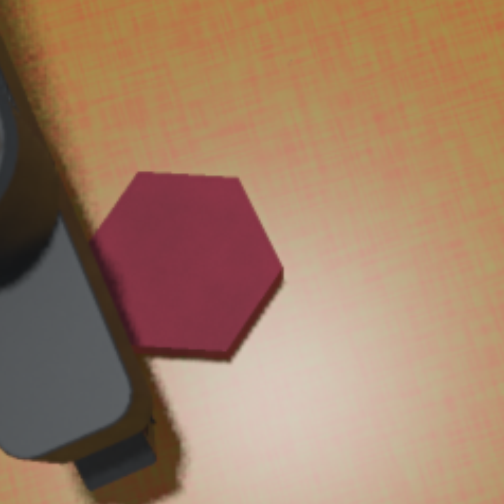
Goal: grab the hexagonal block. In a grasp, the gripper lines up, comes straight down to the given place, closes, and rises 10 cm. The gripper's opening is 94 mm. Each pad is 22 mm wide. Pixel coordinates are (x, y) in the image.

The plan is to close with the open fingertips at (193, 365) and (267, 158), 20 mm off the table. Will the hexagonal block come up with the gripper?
Yes
